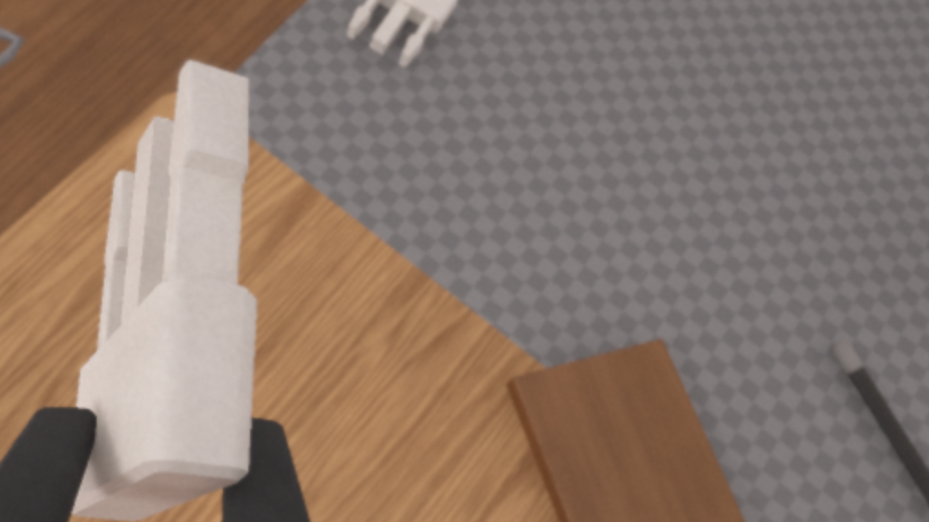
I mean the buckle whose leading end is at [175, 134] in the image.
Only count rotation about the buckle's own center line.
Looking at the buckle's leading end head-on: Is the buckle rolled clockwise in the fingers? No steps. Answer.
no
